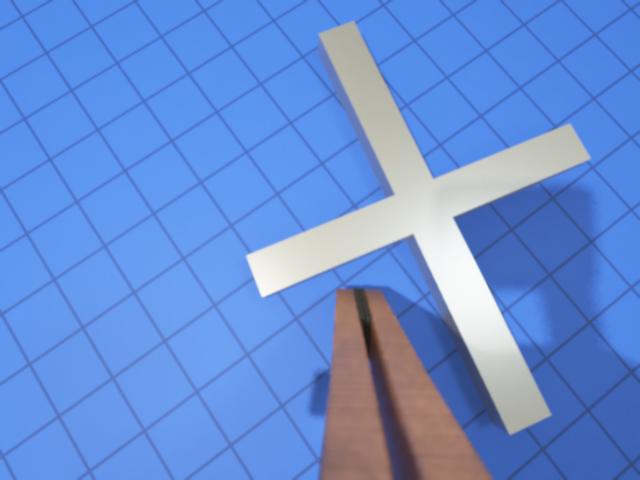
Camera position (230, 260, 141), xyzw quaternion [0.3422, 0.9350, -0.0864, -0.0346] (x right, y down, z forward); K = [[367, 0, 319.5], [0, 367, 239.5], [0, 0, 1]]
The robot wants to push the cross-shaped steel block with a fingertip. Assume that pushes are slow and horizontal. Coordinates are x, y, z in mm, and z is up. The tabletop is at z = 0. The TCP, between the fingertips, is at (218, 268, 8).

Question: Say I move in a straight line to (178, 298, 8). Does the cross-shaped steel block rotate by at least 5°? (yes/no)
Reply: yes
